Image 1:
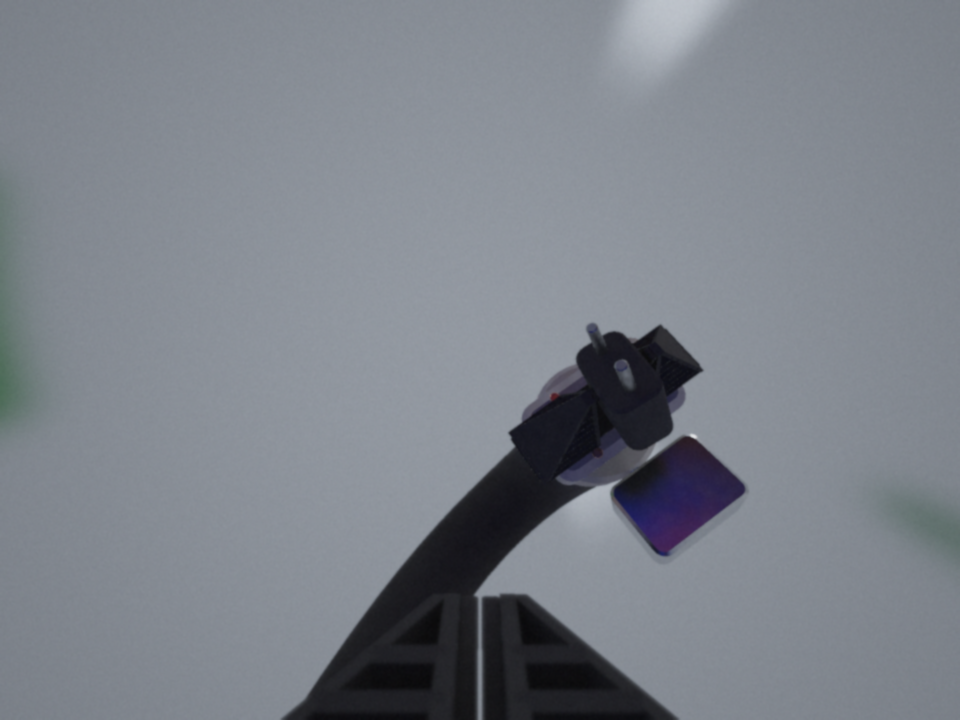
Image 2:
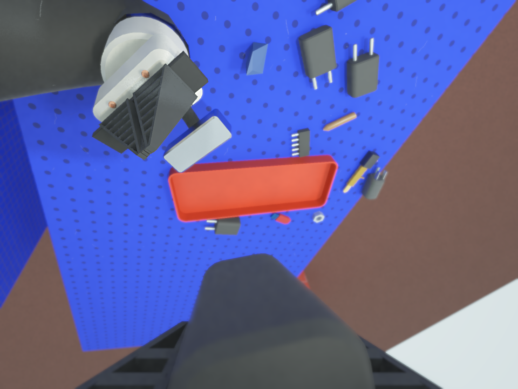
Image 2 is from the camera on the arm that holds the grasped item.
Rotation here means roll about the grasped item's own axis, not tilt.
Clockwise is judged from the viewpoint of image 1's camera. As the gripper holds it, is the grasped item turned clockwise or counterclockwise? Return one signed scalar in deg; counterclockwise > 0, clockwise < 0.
-9
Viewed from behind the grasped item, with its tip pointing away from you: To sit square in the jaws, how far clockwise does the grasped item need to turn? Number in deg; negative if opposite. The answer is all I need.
9
